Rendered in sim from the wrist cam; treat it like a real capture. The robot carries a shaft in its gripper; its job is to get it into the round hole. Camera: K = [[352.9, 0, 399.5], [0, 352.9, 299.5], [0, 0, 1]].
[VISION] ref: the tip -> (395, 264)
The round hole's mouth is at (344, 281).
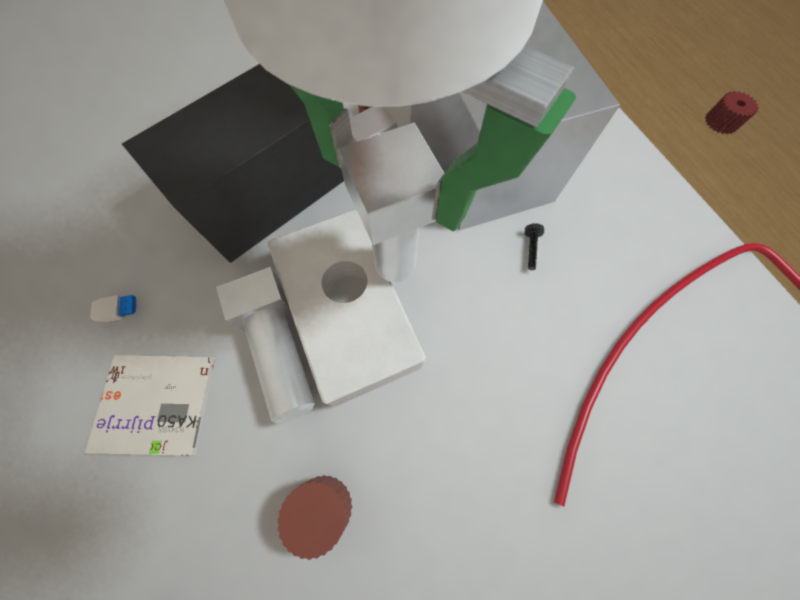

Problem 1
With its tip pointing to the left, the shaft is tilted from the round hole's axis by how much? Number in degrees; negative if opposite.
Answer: 0
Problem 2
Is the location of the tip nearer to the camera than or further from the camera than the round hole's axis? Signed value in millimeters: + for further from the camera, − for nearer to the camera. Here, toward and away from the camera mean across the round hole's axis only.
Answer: 3.1
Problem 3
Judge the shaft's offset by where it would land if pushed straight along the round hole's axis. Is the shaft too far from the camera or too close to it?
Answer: Too far from the camera, by 3.1 mm.
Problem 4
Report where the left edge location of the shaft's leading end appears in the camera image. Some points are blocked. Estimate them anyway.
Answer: (378, 267)
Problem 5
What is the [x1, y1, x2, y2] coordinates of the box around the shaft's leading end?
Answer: [378, 249, 412, 280]
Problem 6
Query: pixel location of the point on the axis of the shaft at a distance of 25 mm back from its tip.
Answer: (394, 245)
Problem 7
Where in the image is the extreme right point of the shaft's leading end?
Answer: (412, 261)
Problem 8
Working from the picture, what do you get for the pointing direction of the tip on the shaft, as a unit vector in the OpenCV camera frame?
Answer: [0.00, 0.35, 0.94]
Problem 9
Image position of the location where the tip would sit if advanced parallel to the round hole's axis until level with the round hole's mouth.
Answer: (395, 267)
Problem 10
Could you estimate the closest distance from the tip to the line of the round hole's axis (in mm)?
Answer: 34.8
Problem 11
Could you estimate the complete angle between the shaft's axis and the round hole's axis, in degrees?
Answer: 0
